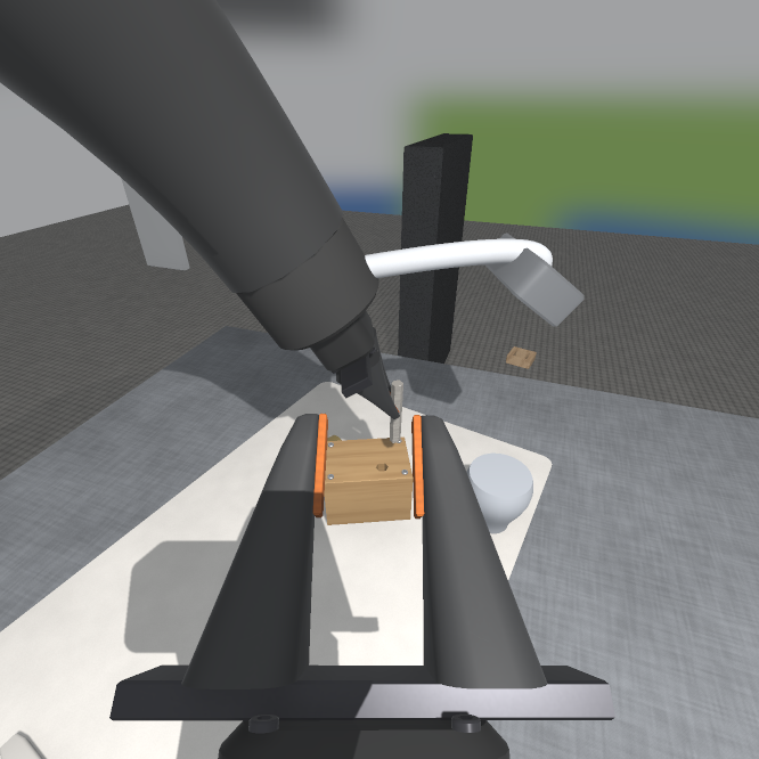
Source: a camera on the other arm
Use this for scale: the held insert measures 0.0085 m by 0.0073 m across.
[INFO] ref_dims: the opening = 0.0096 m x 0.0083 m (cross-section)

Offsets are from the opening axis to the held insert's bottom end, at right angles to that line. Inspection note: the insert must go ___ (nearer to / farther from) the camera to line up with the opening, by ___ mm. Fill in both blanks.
Nearer to, 12 mm
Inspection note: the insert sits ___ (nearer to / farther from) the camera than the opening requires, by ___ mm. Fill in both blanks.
Farther from, 12 mm
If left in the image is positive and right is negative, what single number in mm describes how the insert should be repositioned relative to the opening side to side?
+10 mm
